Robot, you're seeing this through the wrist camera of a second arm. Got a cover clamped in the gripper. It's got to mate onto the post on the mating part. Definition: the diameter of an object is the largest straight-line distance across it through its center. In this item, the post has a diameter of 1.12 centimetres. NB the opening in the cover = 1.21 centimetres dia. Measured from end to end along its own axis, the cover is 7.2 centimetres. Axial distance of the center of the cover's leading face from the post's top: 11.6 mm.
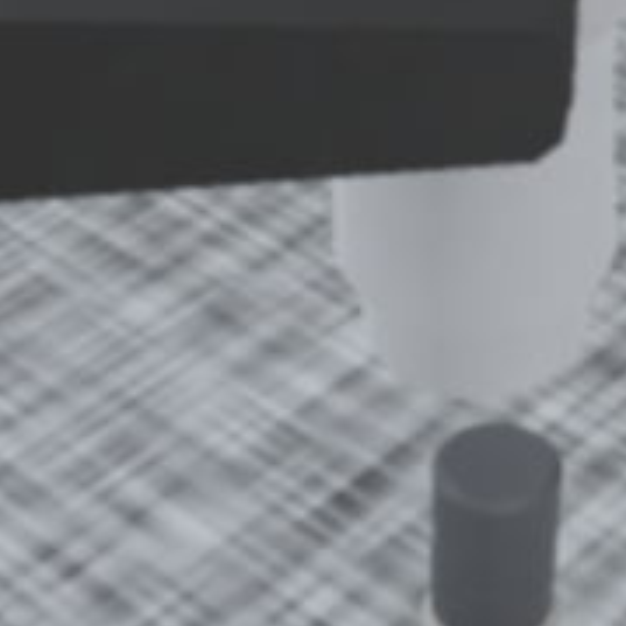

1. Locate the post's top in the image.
[497, 460]

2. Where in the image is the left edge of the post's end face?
[440, 458]

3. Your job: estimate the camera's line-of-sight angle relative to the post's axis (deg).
47 degrees

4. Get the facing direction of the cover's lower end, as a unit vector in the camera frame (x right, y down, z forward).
[0.01, 0.61, 0.79]

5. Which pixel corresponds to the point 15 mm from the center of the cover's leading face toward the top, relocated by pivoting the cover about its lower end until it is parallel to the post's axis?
[478, 166]

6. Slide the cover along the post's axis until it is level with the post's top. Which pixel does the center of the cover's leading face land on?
[471, 424]

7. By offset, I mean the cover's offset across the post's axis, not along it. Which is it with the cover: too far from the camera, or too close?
Too far from the camera, 4.4 mm.

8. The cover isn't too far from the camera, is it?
Yes, it is.

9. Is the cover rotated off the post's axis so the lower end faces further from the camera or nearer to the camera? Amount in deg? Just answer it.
Further, 7 degrees

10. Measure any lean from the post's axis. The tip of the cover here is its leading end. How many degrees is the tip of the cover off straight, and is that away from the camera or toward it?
7°, away from the camera

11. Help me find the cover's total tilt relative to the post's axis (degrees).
7 degrees

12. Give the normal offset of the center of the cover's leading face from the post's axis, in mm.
5.0 mm
